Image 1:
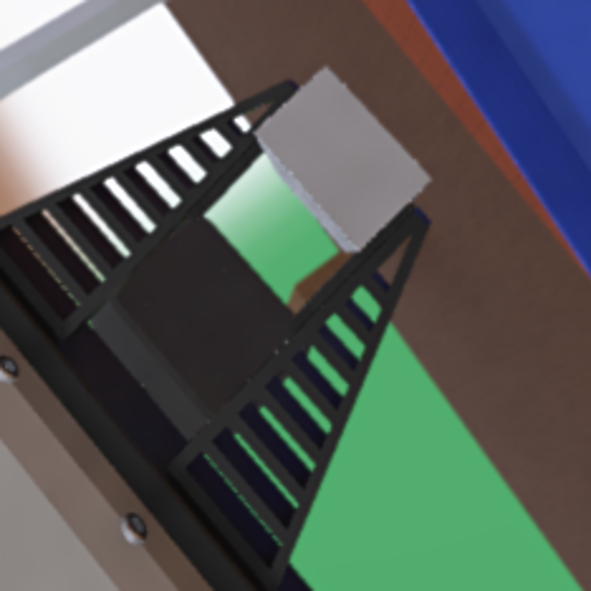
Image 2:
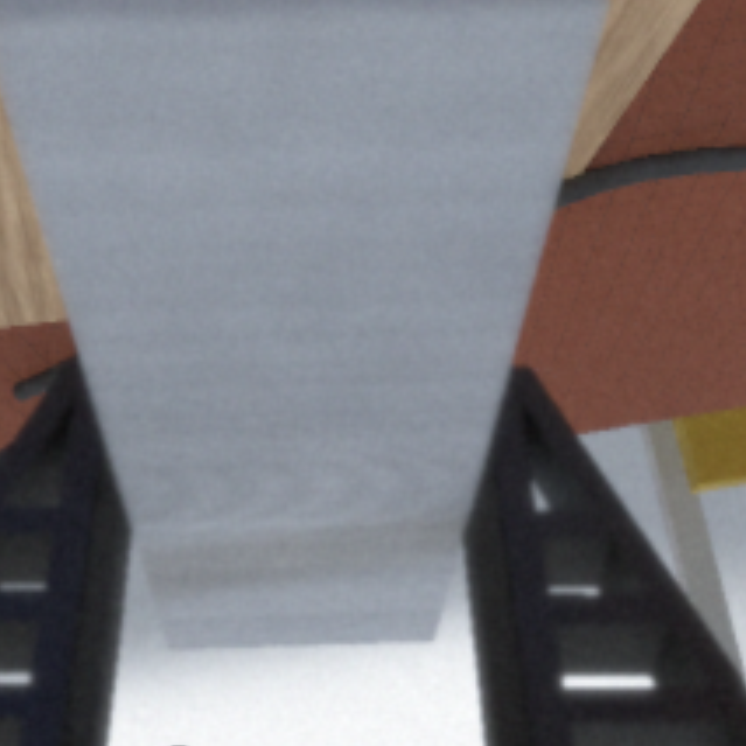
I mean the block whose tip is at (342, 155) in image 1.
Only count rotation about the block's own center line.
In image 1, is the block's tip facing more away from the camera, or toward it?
toward
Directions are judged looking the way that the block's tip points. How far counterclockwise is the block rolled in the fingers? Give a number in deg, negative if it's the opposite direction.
2
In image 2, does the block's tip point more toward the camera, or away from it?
away
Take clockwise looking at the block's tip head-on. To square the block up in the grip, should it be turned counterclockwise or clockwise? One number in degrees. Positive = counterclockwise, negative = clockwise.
2
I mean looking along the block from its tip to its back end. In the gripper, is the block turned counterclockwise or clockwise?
clockwise
